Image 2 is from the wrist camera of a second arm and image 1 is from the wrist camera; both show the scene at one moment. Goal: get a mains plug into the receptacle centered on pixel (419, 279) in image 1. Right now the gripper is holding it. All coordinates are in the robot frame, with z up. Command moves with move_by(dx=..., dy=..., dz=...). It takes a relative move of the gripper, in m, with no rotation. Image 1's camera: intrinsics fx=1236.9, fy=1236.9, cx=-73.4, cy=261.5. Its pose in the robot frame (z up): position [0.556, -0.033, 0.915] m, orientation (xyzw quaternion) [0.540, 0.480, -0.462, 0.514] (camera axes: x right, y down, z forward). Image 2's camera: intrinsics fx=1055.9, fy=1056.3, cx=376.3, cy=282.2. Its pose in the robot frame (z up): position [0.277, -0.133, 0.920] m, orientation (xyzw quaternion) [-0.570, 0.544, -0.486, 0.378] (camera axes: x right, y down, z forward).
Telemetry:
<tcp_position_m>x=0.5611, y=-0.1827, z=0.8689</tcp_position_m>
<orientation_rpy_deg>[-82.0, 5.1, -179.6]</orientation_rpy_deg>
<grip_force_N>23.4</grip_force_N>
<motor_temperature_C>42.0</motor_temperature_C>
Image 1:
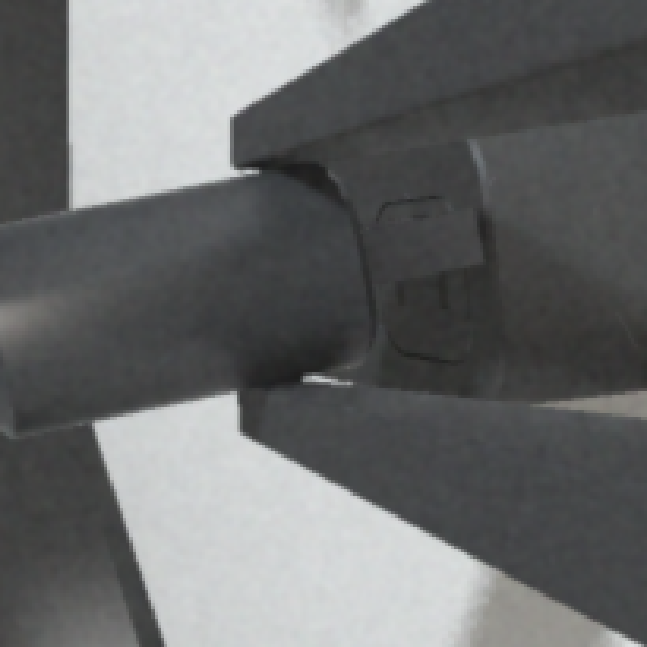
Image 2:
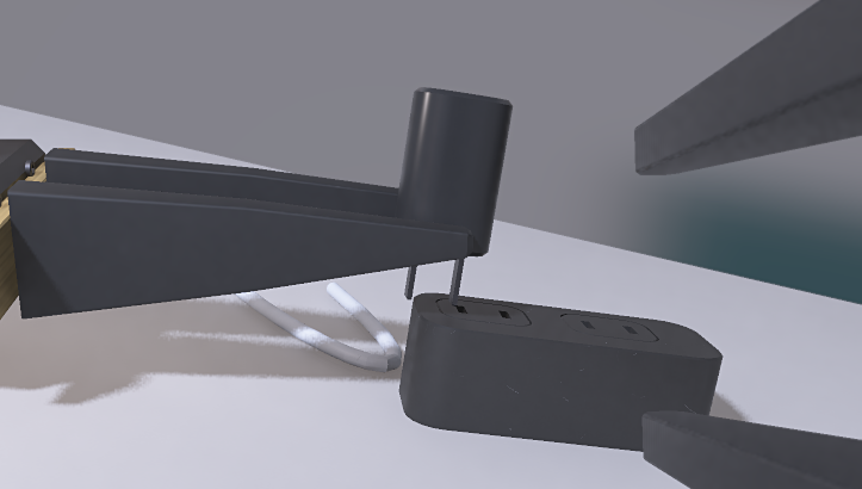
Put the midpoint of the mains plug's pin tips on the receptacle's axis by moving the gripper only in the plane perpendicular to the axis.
move_by(dx=0.0055, dy=-0.0165, dz=0.0000)
